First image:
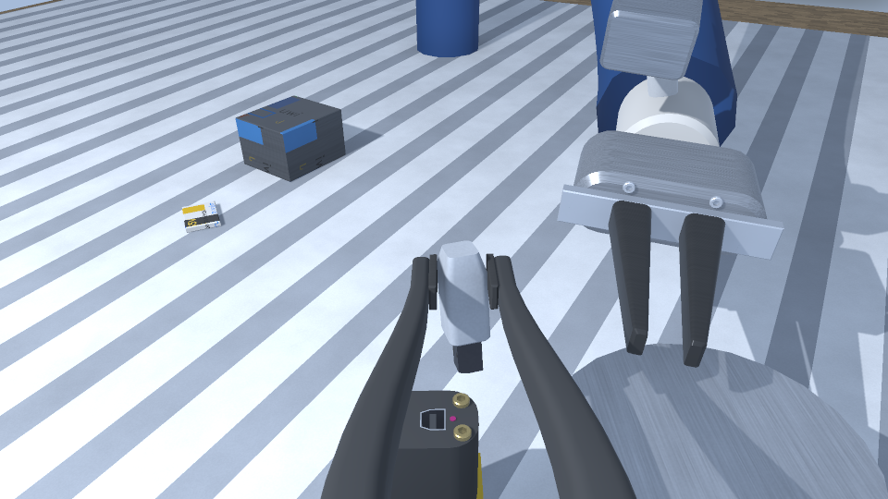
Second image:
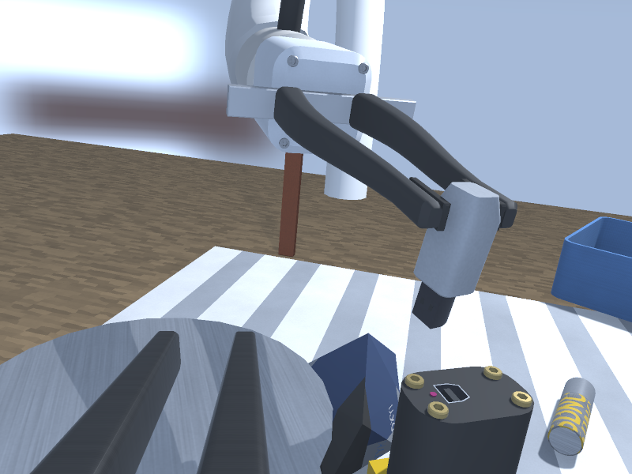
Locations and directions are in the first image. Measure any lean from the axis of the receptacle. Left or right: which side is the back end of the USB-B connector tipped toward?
Left
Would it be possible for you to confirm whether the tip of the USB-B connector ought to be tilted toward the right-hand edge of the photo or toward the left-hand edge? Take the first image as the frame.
It ought to be tilted toward the left-hand edge.
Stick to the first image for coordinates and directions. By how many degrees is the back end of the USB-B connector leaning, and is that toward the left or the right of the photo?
3.4°, toward the left.
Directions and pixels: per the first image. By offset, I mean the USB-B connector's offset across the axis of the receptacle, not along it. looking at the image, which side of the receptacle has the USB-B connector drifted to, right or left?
right
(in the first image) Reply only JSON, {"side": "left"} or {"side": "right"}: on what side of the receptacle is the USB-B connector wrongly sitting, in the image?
{"side": "right"}
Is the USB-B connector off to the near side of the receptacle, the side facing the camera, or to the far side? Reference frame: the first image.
near
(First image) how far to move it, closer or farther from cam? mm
farther, 1.2 mm
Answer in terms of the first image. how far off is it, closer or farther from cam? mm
closer, 1.2 mm
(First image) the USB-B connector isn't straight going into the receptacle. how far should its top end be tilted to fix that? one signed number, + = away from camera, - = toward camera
-8.5°
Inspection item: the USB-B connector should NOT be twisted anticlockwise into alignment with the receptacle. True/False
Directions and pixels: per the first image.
True
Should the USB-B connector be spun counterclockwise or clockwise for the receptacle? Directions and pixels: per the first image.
Clockwise
